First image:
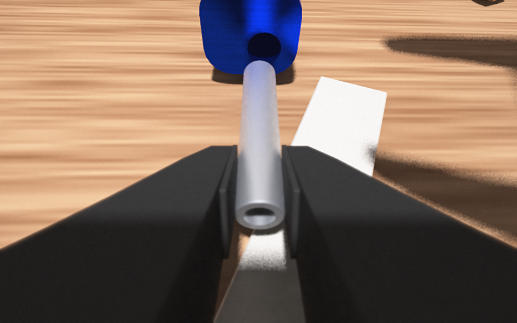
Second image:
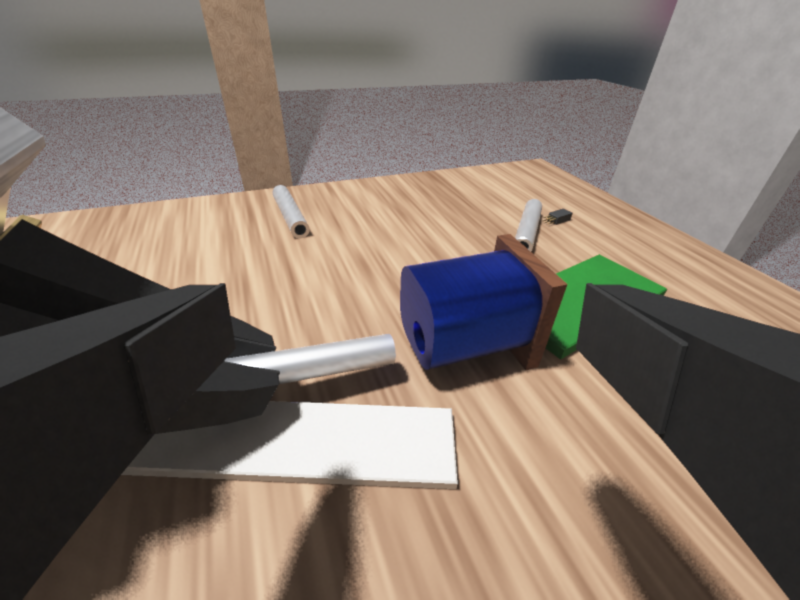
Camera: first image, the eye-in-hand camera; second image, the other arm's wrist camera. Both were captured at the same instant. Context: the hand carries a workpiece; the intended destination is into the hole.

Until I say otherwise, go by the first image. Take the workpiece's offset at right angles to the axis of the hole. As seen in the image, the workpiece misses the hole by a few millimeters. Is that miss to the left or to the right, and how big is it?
To the left, 1.8 mm

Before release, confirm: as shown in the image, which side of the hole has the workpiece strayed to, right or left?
Left

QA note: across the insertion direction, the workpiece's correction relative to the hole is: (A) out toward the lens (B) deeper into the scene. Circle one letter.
A

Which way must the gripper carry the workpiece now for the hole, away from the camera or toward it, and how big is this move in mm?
Toward the camera, 4.4 mm.

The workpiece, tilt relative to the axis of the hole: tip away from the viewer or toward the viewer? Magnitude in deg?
Away, 4 degrees

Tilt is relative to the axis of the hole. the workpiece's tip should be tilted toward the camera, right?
yes
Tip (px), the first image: x=259, y=75
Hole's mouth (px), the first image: x=264, y=48
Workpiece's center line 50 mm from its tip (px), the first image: x=259, y=174
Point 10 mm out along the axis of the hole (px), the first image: x=264, y=63
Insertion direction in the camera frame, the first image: [0.01, -0.78, 0.63]
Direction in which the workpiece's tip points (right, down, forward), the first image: [0.00, -0.73, 0.69]
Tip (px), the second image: x=390, y=348
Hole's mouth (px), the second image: x=419, y=337
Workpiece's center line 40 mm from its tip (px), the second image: x=287, y=366
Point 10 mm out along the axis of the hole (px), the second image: x=395, y=342
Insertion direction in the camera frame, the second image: [0.94, -0.18, 0.27]
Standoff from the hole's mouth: 0.0112 m
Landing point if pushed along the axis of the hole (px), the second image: x=417, y=342
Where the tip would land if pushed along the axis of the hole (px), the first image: x=259, y=58
